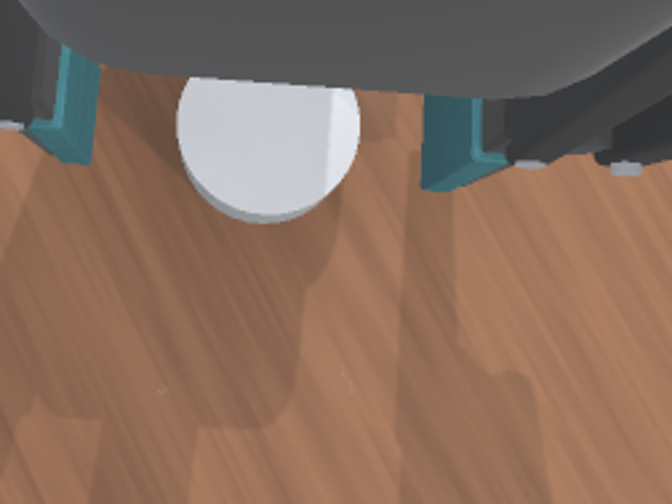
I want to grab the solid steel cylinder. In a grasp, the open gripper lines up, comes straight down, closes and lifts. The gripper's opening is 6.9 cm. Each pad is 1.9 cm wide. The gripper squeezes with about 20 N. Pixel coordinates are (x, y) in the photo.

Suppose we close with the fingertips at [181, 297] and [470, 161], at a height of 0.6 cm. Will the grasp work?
No.
